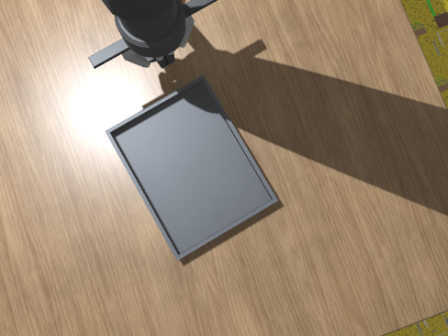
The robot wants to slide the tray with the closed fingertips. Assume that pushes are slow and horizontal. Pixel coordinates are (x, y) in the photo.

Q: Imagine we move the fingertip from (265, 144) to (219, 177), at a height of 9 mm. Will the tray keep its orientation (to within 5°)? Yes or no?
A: No
